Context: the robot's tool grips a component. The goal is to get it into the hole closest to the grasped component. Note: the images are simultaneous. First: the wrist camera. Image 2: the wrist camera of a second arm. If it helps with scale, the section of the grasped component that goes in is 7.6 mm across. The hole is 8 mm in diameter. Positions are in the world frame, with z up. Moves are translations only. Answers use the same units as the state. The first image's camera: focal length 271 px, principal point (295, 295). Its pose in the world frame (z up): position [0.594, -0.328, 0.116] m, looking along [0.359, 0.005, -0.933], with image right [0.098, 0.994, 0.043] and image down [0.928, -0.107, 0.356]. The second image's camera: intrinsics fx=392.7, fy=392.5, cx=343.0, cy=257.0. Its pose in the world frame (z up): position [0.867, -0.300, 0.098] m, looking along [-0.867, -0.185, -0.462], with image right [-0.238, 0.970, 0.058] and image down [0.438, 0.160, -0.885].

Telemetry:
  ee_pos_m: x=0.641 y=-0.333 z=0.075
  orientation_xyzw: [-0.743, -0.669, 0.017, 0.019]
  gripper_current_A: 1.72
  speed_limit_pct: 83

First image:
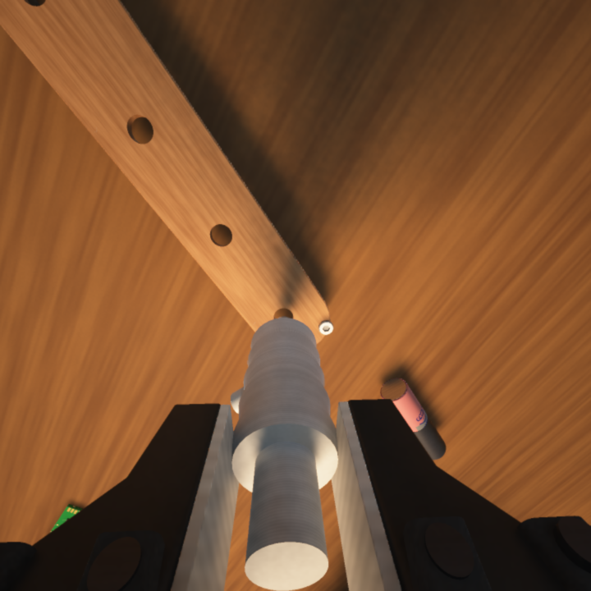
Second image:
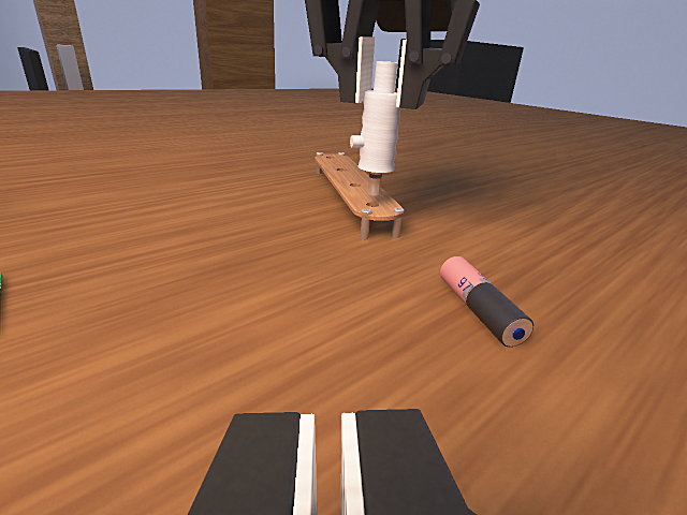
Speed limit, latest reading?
83%
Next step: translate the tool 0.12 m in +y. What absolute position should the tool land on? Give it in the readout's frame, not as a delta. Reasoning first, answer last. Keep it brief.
Now at x=0.641 y=-0.333 z=0.075
Move by x=0.000 y=0.120 z=0.000
x: 0.641 + 0.000 = 0.641
y: -0.333 + 0.120 = -0.213
z: 0.075 + 0.000 = 0.075
=> x=0.641 y=-0.213 z=0.075
